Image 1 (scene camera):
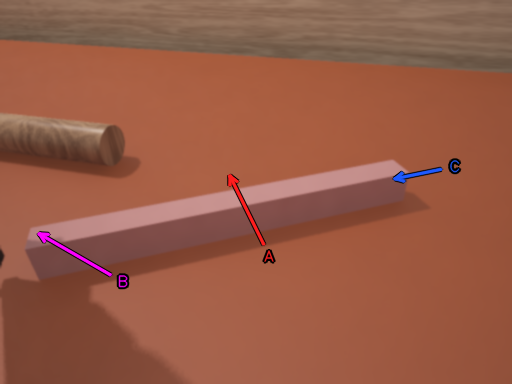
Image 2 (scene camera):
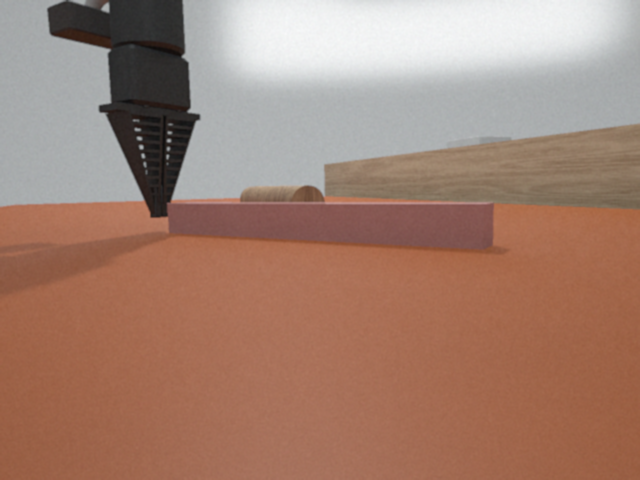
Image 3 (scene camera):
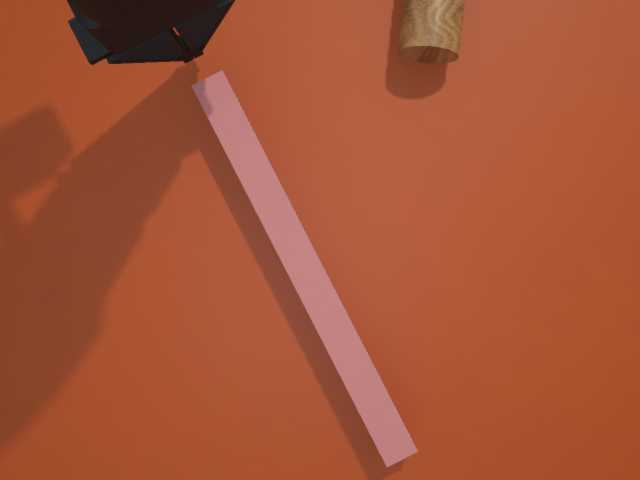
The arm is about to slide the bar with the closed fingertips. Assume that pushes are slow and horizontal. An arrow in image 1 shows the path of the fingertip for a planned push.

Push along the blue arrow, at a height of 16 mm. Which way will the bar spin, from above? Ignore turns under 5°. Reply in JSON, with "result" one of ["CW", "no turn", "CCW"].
{"result": "no turn"}
